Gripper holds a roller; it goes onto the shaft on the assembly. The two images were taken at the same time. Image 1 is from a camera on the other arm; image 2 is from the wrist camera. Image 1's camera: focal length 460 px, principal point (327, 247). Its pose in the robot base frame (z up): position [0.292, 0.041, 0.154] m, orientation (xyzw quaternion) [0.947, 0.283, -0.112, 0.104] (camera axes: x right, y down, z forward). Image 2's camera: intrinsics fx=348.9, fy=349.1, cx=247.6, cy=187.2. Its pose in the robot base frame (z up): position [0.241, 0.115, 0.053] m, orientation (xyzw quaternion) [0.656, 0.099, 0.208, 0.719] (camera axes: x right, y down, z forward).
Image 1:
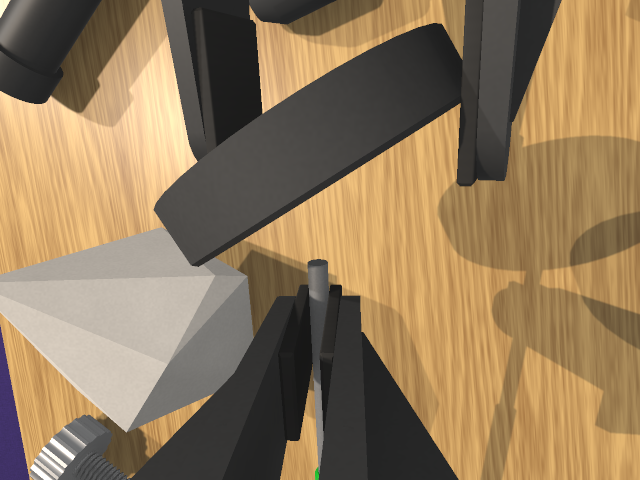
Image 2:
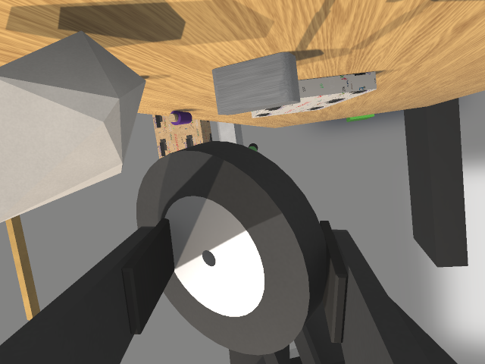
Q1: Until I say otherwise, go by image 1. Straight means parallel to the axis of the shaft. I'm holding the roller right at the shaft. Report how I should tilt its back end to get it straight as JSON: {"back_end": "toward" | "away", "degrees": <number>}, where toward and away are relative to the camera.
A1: {"back_end": "toward", "degrees": 10}
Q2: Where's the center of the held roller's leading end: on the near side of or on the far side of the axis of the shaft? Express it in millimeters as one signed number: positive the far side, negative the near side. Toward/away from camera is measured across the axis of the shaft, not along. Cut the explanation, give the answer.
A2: -1.0
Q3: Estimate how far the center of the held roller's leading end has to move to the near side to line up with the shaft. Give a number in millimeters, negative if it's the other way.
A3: -1.0
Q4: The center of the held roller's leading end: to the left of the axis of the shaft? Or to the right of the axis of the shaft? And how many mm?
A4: right, 3.1 mm
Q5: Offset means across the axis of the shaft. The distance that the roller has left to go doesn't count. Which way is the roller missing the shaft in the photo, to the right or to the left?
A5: It's missing it to the right.
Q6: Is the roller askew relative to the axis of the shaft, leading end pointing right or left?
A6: right
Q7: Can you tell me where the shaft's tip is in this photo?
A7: (317, 262)
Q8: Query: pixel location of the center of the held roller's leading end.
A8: (331, 182)
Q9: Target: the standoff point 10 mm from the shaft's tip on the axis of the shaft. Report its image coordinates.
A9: (315, 209)
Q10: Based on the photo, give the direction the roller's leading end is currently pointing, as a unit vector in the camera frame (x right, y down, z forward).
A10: [0.53, 0.84, 0.12]
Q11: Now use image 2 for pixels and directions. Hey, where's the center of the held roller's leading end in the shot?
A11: (235, 239)
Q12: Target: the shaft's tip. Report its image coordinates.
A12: (230, 219)
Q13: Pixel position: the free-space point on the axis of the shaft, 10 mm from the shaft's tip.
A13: (225, 232)
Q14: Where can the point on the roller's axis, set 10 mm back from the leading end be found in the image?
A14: (210, 257)
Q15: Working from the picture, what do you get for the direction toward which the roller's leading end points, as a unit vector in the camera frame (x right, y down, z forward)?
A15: [0.58, -0.32, 0.75]
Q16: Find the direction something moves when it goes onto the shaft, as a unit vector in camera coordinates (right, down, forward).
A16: [0.08, -0.30, 0.95]
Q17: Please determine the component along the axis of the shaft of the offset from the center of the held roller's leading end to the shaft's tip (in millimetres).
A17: 14.7 mm
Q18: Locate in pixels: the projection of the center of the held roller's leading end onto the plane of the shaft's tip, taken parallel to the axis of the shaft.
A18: (240, 218)
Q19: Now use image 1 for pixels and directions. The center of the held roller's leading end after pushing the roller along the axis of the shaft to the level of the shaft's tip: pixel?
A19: (334, 263)
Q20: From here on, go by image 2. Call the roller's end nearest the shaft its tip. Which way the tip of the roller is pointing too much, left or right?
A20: It points too much to the right.
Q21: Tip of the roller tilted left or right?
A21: Right
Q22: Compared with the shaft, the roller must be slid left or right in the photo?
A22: Left
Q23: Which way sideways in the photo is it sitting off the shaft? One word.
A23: right
